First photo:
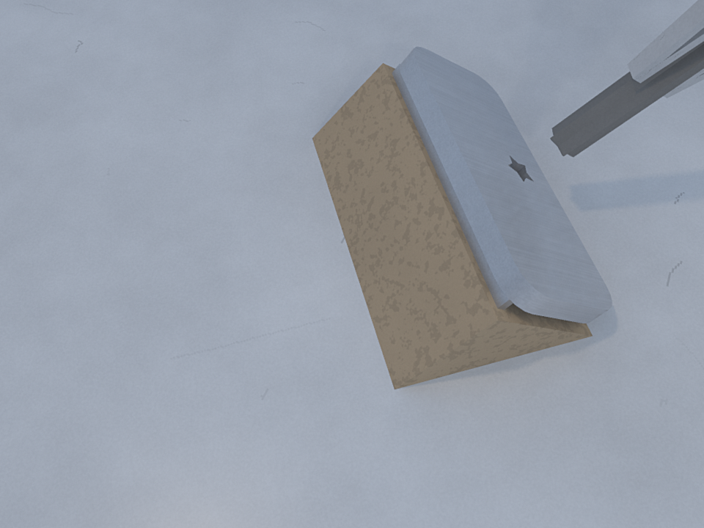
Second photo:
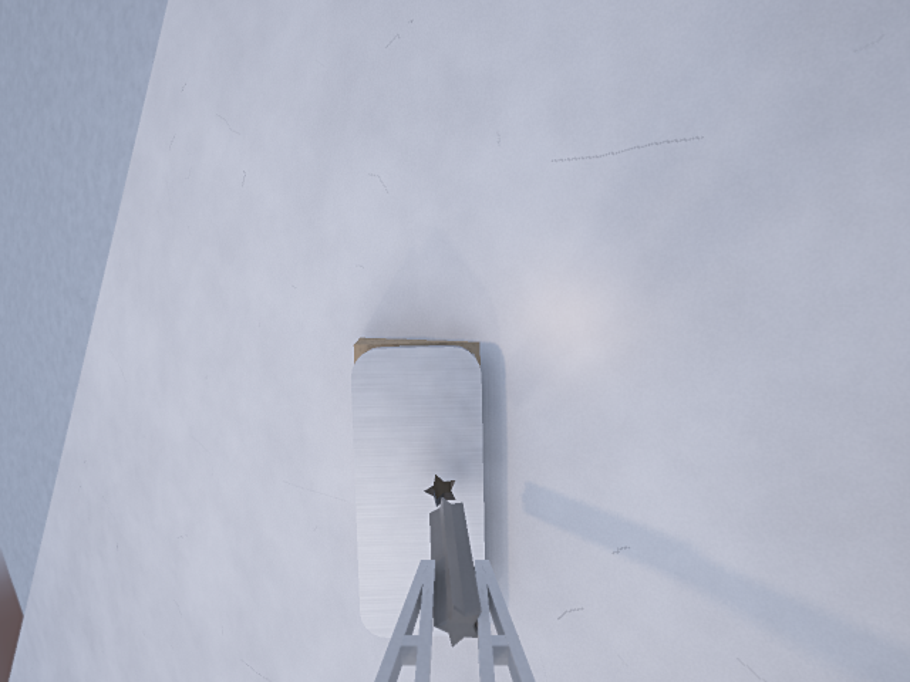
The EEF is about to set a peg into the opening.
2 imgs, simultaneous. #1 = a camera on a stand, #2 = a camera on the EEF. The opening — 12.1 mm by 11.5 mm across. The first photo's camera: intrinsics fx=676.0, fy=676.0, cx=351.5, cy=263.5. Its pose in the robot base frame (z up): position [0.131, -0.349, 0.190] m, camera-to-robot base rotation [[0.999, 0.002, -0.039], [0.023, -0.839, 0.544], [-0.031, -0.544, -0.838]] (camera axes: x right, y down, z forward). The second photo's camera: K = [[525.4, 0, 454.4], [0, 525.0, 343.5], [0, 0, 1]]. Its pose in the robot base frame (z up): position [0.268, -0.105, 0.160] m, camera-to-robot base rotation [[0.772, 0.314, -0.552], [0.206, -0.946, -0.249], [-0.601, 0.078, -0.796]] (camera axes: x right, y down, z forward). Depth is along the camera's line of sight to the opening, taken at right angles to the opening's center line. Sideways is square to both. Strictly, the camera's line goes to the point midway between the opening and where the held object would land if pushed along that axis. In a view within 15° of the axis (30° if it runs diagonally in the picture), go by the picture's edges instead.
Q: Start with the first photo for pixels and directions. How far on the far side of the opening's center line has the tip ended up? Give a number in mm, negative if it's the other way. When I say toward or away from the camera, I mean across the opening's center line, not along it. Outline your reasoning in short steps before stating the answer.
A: The first photo: tip at (559, 144), opening at (520, 169)
The second photo: tip at (447, 512), opening at (441, 490)
Let g be the gap along the axis, d the offset away from the first photo's camera, and s the offset downward in the first photo
s ≈ 2.6 mm
In the first photo it looks 14.0 mm out along the axis: 0.94 g + 0.34 d = 14.0
In the second photo it looks 1.9 mm across the axis (right is positive): 0.81 d + 0.59 s = 1.9
Solving: g = 14.7 mm, d = 0.5 mm
Answer: 0.5

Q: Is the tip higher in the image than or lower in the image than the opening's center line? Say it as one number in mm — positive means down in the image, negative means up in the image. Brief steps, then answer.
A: Tip at (559, 144), opening at (520, 169)
Gap along the axis ≈ 14.8 mm
Pushed straight in, it lands at (525, 175)
Its miss has a component of 7.8 px down in the image
Scale that way ≈ 3.06 px/mm
Offset = 7.8 / 3.06 = 2.5 mm
Answer: 2.5

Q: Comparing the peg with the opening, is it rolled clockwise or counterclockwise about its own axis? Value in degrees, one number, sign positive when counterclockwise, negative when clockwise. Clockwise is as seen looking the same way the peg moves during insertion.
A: -1

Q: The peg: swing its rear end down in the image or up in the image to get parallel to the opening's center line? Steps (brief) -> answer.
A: Tip at (559, 144)
30 mm back along its center line: (645, 84)
If it were straight, that would be at (638, 74)
The difference has a component of 11.8 px down in the image
At about 3.48 px/mm, that's 11.8 / 3.48 = 3.4 mm
Its rear end leans asin(3.4 / 30) = 7° that way, so its tip points up in the image
Answer: up
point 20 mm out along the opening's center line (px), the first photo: (566, 127)
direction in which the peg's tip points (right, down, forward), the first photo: [-0.63, 0.47, 0.61]
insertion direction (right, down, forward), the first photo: [-0.58, 0.57, 0.58]
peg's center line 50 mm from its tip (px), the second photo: (459, 620)
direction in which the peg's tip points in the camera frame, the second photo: [-0.07, -0.19, 0.98]
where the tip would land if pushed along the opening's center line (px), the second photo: (446, 495)

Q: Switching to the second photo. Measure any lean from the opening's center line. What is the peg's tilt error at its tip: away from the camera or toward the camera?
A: The tip is off by 7° toward the camera.

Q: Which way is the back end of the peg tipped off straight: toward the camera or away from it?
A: The back end is tipped away from the camera.
